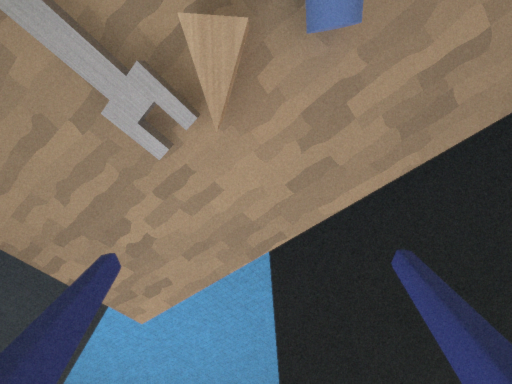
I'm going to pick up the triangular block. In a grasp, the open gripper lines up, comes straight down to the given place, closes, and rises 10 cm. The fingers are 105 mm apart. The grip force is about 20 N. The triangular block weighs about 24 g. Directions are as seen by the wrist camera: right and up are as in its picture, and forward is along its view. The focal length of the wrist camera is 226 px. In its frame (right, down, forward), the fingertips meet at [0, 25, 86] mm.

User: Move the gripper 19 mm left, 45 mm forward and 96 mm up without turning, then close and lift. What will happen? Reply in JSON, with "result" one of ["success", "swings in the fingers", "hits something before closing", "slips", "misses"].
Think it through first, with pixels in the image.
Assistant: Open fingertips: [132, 70] and [314, 68]
Their height above the table: 32 mm
Way in: clear.
The fingers overlap it by 5 mm from their tips.
Width at the pads: 23 mm
Once gripped, the pads press on it about 15° from head-on.
Weight: about 24 g
Center of mass: [218, 60], 5 mm horizontally from the middle of where it's gripped
The pads can hold that.
Answer: {"result": "success"}

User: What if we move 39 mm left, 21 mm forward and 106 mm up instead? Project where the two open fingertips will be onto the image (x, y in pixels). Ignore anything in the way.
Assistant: [63, 22] and [285, 19]

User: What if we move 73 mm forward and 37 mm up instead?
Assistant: [182, 177] and [330, 175]

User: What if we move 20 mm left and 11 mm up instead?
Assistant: [65, 232] and [340, 228]

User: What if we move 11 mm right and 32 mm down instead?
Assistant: [147, 345] and [424, 341]

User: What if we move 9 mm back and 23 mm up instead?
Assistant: [102, 202] and [410, 198]

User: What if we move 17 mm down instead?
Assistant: [118, 304] and [394, 300]

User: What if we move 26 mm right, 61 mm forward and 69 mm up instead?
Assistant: [214, 125] and [376, 123]
